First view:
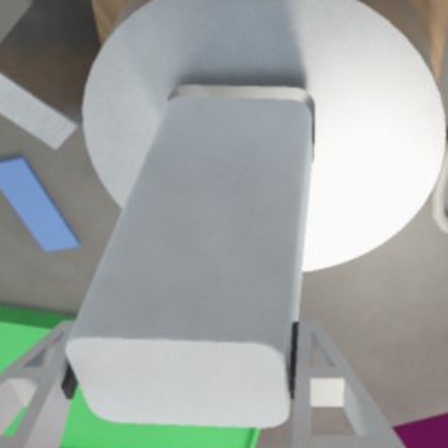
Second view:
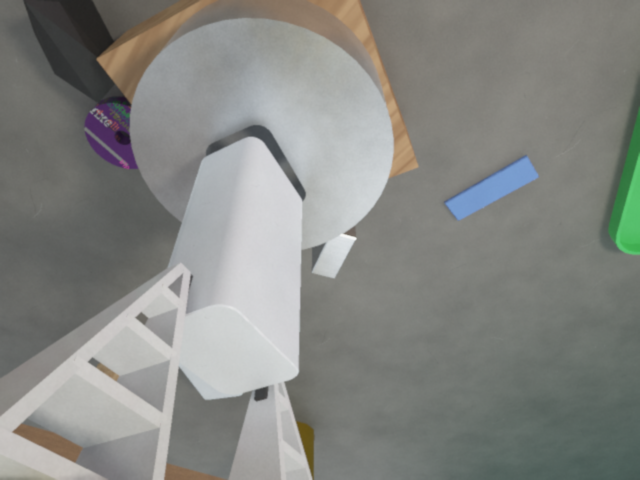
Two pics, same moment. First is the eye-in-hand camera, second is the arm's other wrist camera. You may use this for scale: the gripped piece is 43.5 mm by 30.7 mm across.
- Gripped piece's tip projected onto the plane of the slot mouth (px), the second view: [255, 176]
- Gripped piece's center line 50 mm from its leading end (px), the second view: [240, 266]
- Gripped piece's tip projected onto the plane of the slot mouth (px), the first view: [243, 127]
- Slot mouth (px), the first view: [243, 131]
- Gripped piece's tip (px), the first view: [241, 140]
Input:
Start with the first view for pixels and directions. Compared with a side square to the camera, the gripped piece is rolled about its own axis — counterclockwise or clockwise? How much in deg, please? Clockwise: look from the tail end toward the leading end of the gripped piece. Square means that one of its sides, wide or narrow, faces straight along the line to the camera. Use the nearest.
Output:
Counterclockwise, 16.0°
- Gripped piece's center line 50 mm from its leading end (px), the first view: [212, 257]
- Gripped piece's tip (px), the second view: [253, 184]
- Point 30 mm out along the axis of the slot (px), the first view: [233, 192]
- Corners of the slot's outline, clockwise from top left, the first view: [164, 84], [316, 88], [314, 173], [177, 170]
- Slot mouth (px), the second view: [257, 175]
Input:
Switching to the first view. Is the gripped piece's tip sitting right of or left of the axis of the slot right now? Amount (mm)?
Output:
0 mm
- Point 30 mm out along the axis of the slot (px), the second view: [249, 215]
